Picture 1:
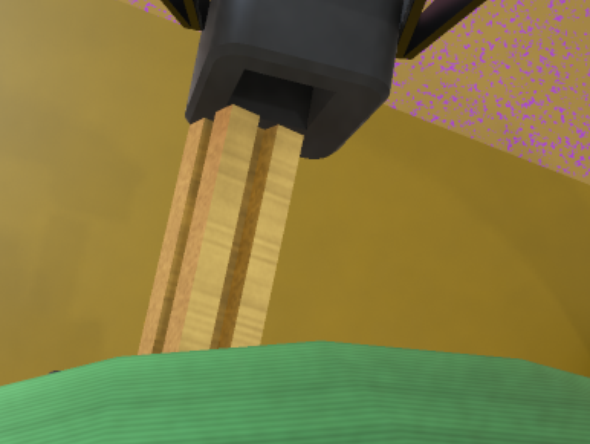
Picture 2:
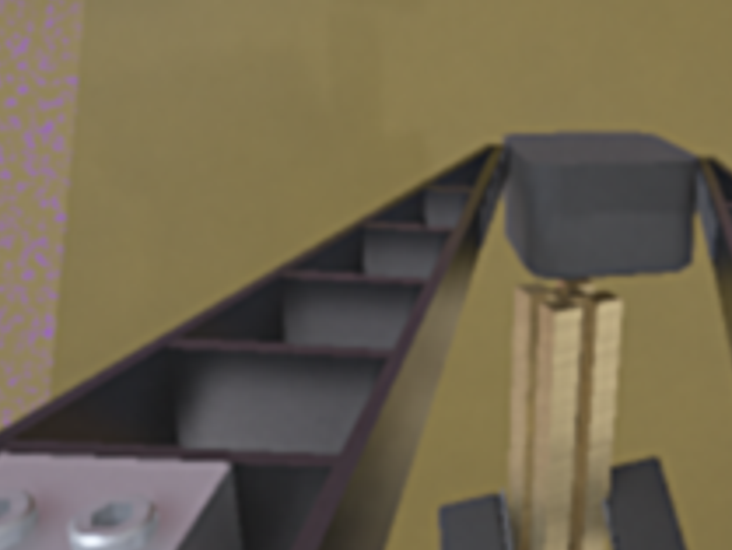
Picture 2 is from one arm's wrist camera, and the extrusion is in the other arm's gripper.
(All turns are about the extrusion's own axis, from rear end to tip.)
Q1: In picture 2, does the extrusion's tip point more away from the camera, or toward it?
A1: toward

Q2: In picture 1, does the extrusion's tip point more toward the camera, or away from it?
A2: away

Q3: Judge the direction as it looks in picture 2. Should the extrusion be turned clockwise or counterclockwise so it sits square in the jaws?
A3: clockwise

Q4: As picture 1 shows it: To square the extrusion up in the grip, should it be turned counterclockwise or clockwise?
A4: counterclockwise

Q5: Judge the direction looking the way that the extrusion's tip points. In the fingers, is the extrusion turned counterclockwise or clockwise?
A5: clockwise
